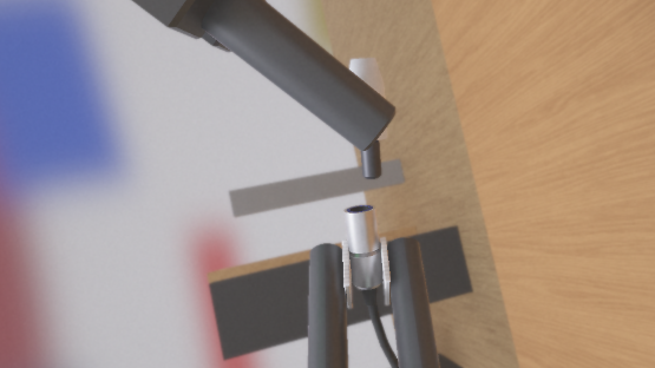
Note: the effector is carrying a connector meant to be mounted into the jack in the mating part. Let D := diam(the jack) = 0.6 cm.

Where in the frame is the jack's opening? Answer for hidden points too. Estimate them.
(359, 208)
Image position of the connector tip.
(372, 177)
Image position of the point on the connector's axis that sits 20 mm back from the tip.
(366, 105)
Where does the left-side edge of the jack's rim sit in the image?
(349, 210)
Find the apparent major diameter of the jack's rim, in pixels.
20 px
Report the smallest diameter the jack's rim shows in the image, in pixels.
5 px
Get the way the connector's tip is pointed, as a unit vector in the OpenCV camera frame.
[0.07, 0.97, 0.23]
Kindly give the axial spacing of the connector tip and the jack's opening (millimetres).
9 mm
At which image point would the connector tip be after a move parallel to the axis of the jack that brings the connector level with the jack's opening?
(375, 209)
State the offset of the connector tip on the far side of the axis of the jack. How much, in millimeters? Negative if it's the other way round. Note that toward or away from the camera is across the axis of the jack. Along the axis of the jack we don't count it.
-3
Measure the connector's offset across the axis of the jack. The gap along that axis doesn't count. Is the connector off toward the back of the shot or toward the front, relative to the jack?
Toward the front
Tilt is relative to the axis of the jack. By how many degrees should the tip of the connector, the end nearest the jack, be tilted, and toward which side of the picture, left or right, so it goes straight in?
2° to the right
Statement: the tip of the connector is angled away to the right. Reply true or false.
false
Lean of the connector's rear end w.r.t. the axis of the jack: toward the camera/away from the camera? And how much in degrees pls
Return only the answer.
0 degrees
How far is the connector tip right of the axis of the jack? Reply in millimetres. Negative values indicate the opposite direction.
5
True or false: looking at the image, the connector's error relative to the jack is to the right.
True
